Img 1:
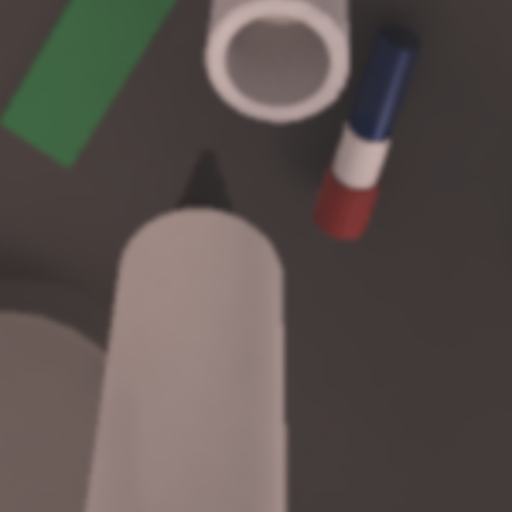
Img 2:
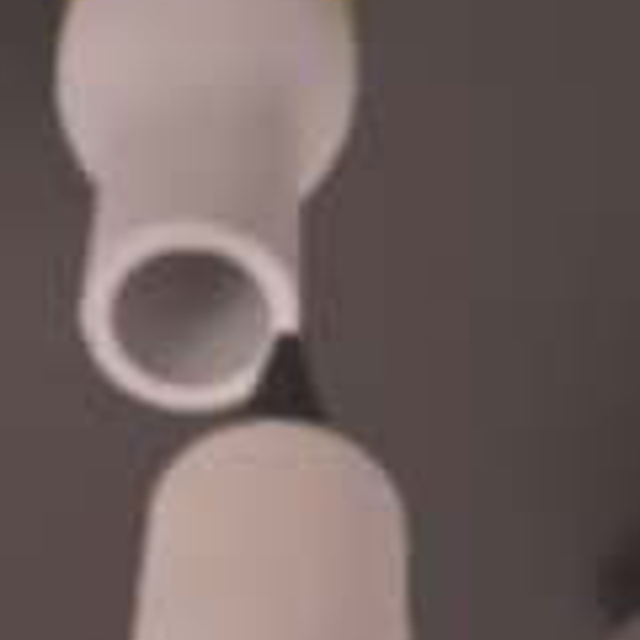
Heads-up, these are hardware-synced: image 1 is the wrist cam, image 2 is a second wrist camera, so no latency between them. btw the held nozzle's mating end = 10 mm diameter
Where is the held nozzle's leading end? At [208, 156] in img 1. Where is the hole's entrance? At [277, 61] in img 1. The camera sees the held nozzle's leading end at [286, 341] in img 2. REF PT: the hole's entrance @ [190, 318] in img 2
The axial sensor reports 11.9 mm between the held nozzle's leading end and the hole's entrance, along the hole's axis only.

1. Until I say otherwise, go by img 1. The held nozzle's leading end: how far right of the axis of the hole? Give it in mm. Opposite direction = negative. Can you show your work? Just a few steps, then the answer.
Tip at [208, 156], hole at [277, 61]
Gap along the axis ≈ 11.9 mm
Pushed straight in, it lands at [214, 99]
Its miss has a component of 59.4 px left
Scale that way ≈ 8.3 px/mm
Offset = 59.4 / 8.3 = 7.2 mm
=> -7.2

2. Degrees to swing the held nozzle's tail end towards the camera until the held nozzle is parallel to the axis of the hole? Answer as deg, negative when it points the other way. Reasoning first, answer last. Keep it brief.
If it were straight, the held nozzle would be seen about 35° from end-on
It's seen about 34° from end-on
Its tail end leans 35 - 34 = 1° towards the camera, so its tip points away from the camera
=> -1

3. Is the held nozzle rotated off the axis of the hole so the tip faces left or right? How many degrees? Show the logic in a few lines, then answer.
Tip at [208, 156]
30 mm back along its center line: [196, 336]
If it were straight, that would be at [187, 339]
The difference has a component of 9.7 px right
At about 10.47 px/mm, that's 9.7 / 10.47 = 0.9 mm
Its tail end leans asin(0.9 / 30) = 2° that way, so its tip points left
=> 2° left

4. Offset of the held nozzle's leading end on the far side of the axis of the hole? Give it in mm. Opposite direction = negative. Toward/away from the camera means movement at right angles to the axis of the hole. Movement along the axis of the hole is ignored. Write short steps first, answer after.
Img 1: tip at [208, 156], hole at [277, 61]
Img 2: tip at [286, 341], hole at [190, 318]
Let g be the gap along the axis, d the offset away from img 1's camera, and s the offset to the right in img 1
s ≈ -7.2 mm
In img 1 it looks 11.1 mm out along the axis: 0.52 g + 0.85 d + 0.03 s = 11.1
In img 2 it looks 1.1 mm out along the axis: 0.53 g - 0.85 d + 0.01 s = 1.1
Solving: g = 11.9 mm, d = 6.0 mm
=> 6.0
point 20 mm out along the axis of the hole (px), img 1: [272, 159]
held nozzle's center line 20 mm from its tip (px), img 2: [277, 515]
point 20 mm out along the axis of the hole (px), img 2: [180, 472]
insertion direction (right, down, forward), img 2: [0.03, -0.33, 0.94]
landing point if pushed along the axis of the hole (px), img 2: [286, 256]

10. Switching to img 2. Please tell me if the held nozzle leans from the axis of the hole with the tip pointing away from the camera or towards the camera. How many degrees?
1° towards
